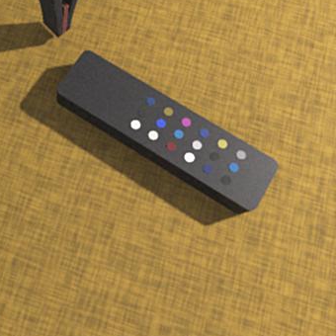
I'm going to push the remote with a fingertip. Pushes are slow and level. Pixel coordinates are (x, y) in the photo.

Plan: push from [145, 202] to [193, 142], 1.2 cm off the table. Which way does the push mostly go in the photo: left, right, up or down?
up

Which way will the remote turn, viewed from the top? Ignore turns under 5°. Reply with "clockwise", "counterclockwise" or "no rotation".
counterclockwise
